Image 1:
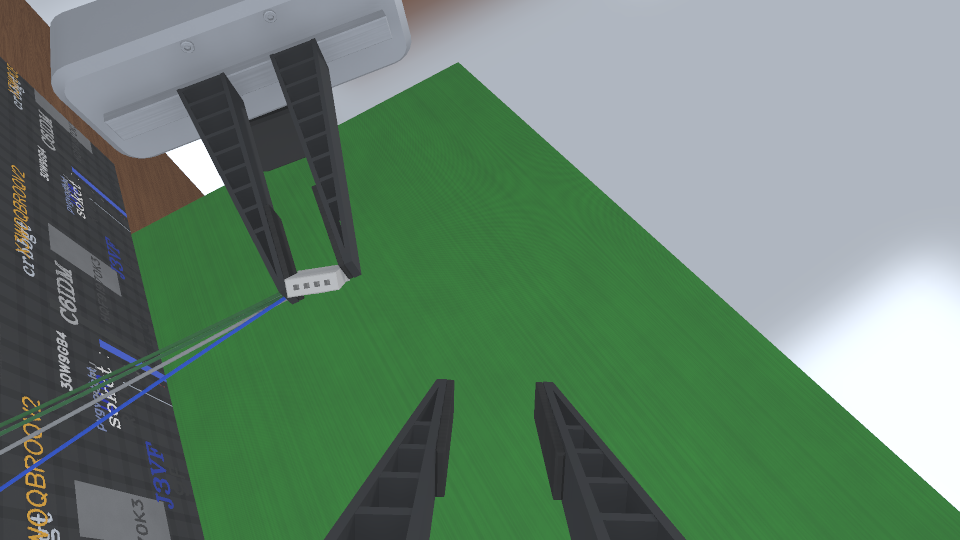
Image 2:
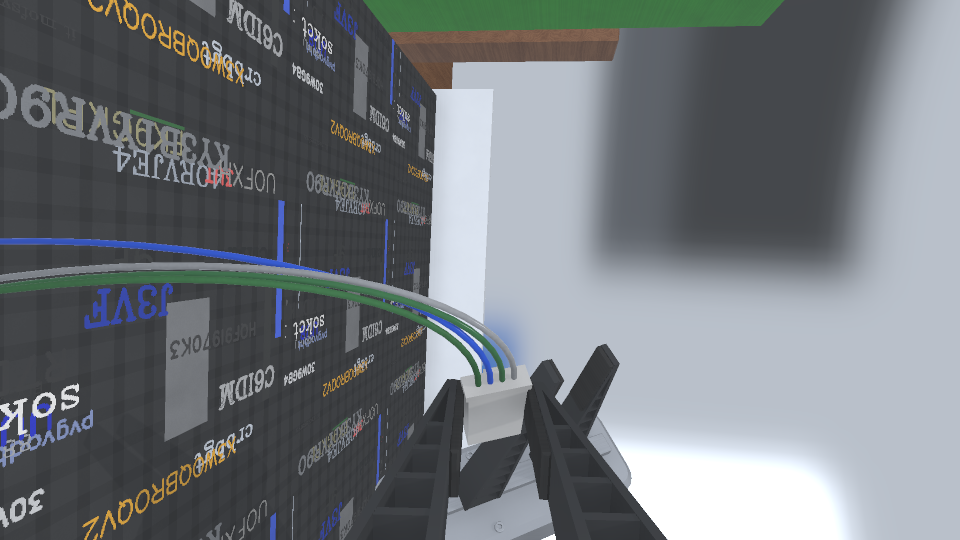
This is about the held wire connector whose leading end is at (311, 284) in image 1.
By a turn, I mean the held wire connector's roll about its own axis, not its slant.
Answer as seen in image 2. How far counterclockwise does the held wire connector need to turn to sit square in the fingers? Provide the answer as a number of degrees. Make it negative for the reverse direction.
-15
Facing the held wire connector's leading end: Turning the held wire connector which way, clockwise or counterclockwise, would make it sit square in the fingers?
Counterclockwise
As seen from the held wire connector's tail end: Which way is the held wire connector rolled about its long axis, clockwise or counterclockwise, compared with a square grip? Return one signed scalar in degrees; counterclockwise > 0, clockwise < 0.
15
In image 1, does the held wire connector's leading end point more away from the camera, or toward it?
Toward
